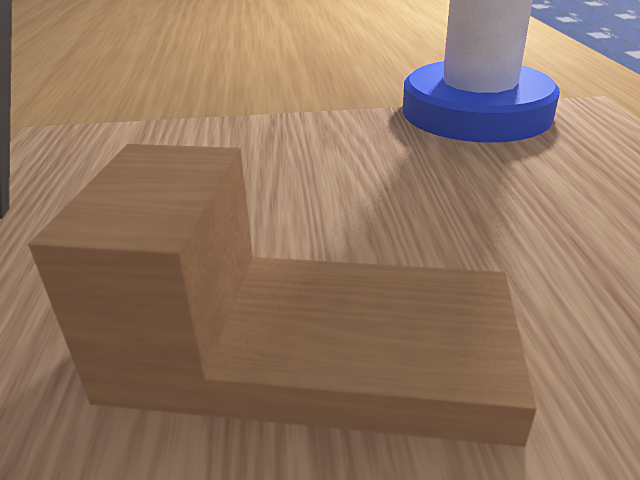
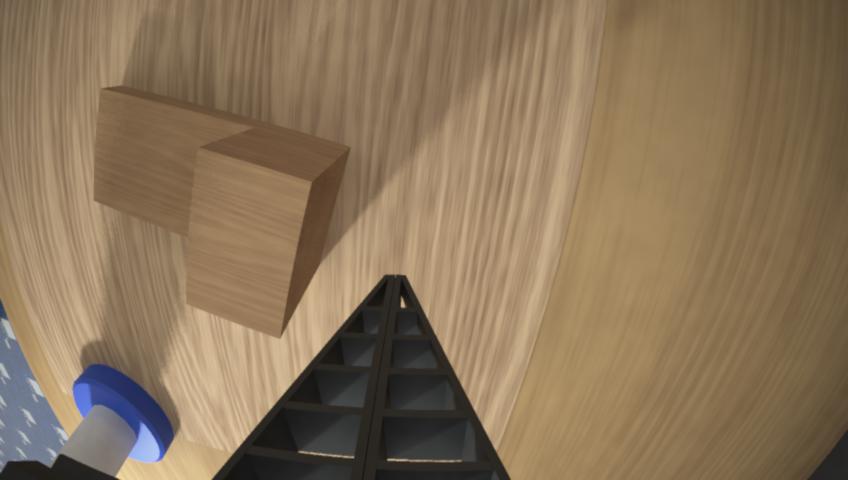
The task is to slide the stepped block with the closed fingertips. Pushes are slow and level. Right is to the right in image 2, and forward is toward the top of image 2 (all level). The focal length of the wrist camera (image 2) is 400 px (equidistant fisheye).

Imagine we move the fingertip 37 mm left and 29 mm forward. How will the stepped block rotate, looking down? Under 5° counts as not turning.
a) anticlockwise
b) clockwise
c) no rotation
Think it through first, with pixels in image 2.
The push goes from [395, 283] to [276, 197].
In image 2, it goes mostly left.
The center of mass is at [225, 194]. Projected to the push's height, it's at [192, 216].
The push's line passes above the center of mass.
Pushing left, above the center of mass, turns it counterclockwise.
Answer: a

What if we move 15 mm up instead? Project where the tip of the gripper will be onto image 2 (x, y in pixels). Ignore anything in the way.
[391, 307]

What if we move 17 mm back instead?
[397, 326]
